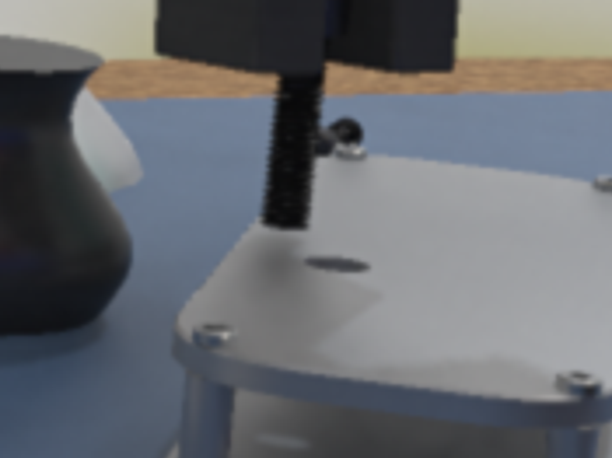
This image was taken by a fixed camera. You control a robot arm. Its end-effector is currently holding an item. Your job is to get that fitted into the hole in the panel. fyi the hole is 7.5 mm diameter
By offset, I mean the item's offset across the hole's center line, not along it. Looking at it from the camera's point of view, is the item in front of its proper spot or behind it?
behind

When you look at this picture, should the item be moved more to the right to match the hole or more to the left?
right
